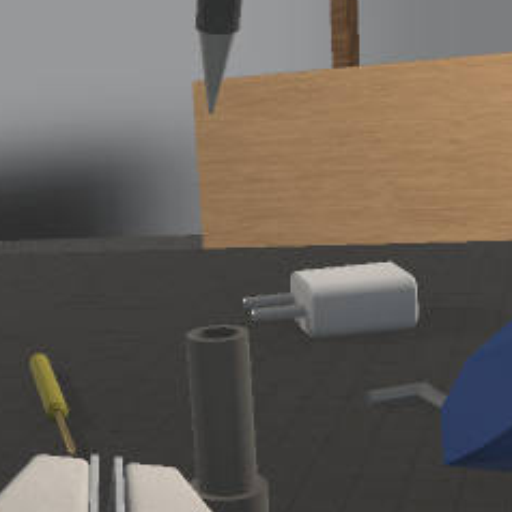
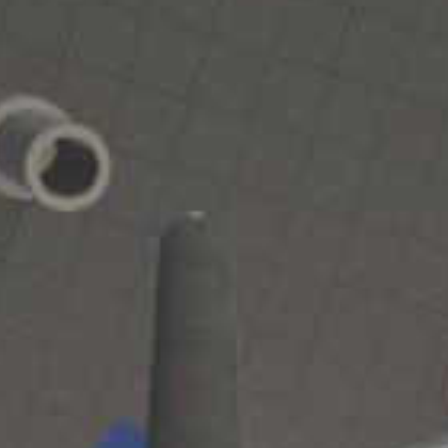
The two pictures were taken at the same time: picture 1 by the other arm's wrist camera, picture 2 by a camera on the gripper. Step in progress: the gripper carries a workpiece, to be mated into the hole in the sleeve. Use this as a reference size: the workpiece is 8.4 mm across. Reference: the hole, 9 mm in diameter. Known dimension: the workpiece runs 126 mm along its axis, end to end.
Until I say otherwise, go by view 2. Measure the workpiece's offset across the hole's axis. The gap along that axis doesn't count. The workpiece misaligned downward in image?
Yes
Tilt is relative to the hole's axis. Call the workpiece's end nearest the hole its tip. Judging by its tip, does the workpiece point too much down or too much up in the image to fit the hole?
up
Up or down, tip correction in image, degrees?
Down 8°
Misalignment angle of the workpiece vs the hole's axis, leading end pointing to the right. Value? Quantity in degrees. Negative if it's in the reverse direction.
15
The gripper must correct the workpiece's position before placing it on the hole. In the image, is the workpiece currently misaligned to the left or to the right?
To the right
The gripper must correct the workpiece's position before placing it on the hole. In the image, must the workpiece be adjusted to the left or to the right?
To the left
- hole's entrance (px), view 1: (216, 333)
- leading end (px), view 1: (210, 113)
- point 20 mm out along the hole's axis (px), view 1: (210, 236)
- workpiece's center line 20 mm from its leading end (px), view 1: (218, 11)
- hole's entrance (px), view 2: (68, 167)
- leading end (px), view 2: (195, 214)
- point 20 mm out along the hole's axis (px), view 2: (98, 181)
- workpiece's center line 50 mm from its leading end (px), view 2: (195, 346)
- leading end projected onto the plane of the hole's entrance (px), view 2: (115, 178)
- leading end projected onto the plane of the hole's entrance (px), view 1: (225, 324)
